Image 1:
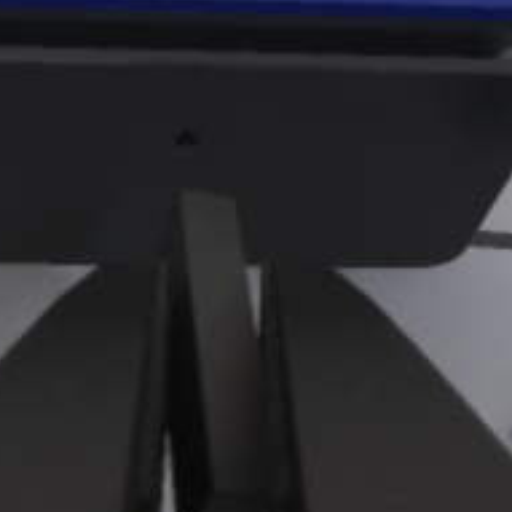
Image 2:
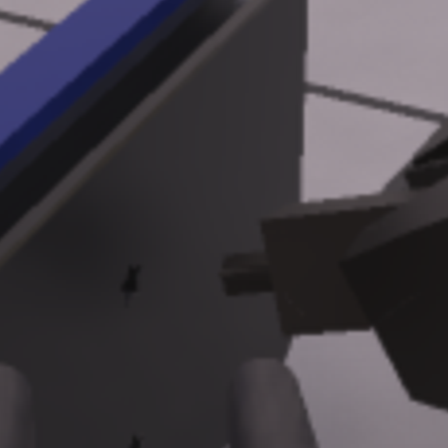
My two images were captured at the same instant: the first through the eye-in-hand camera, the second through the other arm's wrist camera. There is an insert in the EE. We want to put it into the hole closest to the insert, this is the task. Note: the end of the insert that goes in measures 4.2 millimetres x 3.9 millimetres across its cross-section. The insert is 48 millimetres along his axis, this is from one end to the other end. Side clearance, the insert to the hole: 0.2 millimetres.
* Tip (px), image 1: (188, 195)
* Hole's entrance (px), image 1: (186, 140)
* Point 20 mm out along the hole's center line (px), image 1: (188, 271)
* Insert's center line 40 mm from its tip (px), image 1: (221, 458)
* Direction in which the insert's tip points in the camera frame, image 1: [-0.10, -0.65, 0.76]
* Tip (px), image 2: (227, 276)
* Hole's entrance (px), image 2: (131, 283)
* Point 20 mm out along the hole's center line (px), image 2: (310, 327)
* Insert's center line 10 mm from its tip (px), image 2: (318, 266)
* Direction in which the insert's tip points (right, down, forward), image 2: [-0.86, 0.07, 0.51]
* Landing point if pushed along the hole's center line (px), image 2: (130, 252)
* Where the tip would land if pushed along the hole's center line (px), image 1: (187, 125)

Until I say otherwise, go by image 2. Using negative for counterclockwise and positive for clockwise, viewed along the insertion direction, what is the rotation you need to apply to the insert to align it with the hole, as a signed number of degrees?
-14°

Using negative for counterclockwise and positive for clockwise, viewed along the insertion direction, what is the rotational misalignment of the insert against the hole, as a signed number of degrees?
+14°

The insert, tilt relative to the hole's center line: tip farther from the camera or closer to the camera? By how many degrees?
Farther, 9°

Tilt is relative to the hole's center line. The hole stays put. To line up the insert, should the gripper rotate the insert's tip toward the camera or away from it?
Rotate the tip 9° toward the camera.

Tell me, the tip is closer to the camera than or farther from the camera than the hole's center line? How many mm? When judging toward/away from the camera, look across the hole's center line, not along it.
Closer, 2 mm

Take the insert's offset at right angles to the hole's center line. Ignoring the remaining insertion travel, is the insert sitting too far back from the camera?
No.

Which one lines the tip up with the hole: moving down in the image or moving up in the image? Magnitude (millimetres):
Down, 3 mm

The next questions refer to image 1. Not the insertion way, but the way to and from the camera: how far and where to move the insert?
4 mm farther from the camera
